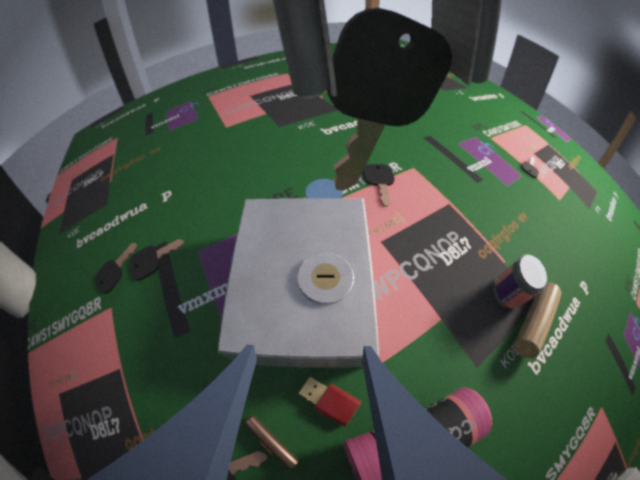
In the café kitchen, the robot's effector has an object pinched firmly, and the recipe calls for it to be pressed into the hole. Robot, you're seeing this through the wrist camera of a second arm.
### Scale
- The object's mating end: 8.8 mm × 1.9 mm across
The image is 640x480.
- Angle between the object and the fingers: 23.5°
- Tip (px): [339, 188]
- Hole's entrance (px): [325, 276]
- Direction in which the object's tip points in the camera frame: [-0.27, 0.59, 0.77]

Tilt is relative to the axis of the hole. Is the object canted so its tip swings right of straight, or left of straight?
Left

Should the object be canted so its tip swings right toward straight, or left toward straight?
Right

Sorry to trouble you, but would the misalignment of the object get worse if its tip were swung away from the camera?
No
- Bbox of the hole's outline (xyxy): [316, 274, 334, 278]
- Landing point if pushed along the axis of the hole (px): [332, 277]

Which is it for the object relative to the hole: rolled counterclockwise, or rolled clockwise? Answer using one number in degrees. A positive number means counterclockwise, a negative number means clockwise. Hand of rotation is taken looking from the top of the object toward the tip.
10.1
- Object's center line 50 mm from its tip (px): [409, 30]
